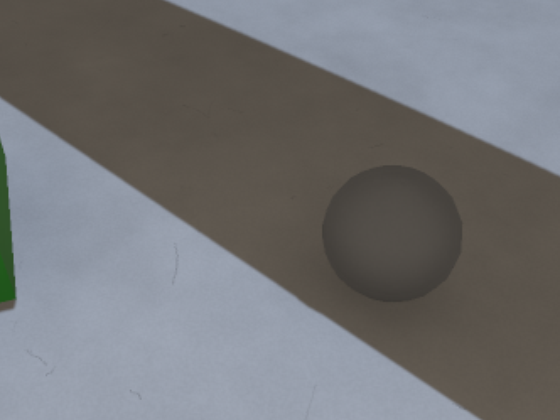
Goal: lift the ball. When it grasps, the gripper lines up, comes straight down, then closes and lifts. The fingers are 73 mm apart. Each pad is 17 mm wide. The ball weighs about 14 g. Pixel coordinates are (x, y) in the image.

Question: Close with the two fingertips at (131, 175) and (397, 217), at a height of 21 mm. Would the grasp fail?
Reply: Yes.
